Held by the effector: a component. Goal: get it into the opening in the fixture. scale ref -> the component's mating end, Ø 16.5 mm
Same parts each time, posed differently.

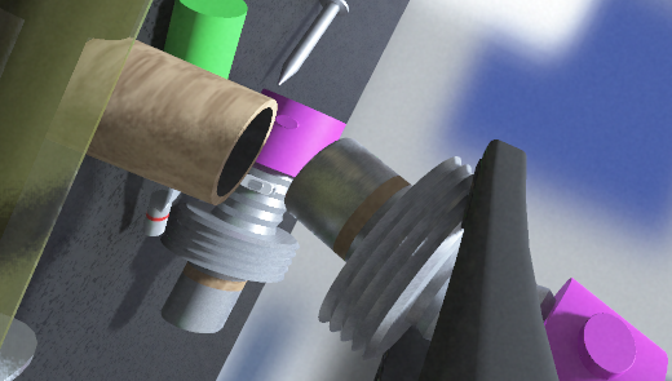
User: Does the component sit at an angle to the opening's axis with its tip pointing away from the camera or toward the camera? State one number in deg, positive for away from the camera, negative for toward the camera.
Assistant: +14.4
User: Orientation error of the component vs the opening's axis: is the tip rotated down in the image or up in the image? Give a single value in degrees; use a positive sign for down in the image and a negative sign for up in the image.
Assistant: -15.6
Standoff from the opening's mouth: 12.5 mm

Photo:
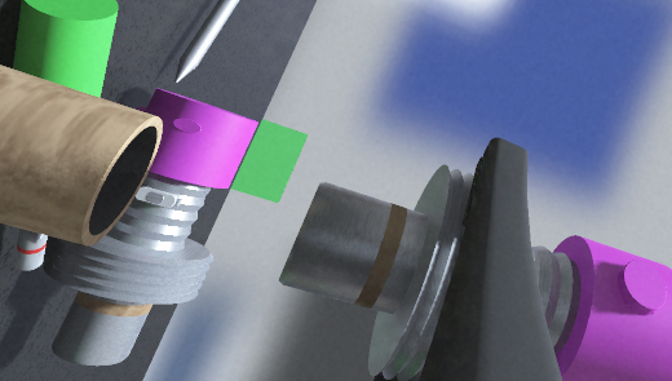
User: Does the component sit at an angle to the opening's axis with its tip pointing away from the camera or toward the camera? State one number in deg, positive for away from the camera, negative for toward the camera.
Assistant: 0.0
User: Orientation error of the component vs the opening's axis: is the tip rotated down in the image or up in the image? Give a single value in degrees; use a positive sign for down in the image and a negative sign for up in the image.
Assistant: 0.0
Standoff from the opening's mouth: 25.6 mm

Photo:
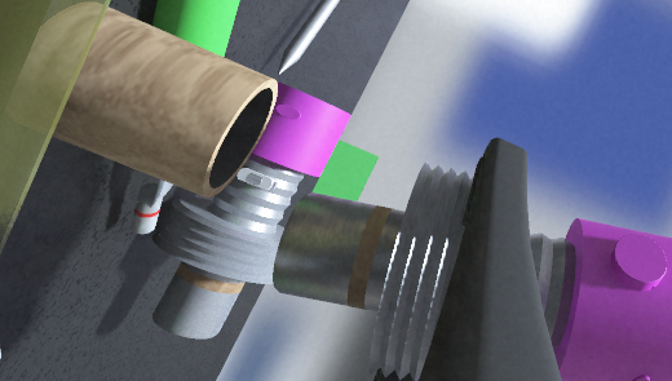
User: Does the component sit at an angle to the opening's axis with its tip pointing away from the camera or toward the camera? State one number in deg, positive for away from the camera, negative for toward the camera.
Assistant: +8.3
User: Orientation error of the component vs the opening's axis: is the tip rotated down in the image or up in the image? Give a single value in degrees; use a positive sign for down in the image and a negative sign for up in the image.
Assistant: +10.2
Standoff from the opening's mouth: 12.7 mm
